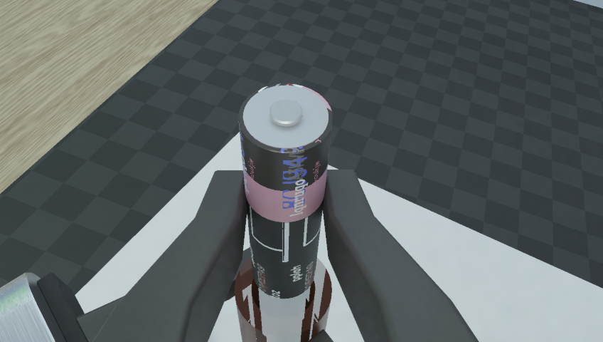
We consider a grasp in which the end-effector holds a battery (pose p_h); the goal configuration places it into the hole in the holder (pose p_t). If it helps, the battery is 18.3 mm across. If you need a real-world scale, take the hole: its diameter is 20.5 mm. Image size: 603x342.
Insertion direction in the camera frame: [-0.03, 0.61, 0.79]
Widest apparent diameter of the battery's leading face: 63 px
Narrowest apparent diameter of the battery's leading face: 57 px
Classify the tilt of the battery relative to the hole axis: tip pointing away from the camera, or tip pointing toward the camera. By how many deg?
0°
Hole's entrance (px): (283, 287)
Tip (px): (284, 269)
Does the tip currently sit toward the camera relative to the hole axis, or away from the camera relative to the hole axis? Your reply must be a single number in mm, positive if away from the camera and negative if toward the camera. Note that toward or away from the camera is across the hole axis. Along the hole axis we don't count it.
-2.5
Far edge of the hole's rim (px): (283, 259)
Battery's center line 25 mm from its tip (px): (284, 224)
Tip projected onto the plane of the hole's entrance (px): (283, 295)
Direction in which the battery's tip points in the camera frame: [-0.03, 0.61, 0.79]
